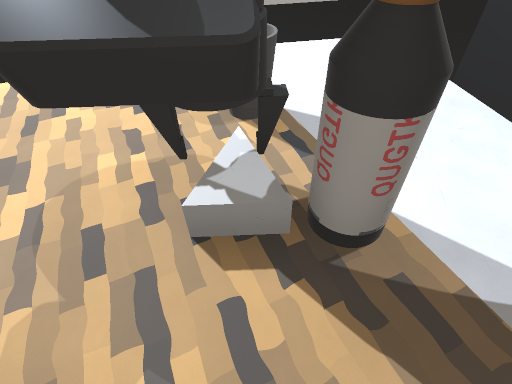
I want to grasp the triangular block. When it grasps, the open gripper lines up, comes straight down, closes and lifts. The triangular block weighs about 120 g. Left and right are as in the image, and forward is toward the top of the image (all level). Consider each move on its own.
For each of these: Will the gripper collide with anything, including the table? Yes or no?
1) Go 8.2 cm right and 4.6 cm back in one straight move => Yes
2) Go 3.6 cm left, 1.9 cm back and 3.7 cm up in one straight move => Yes
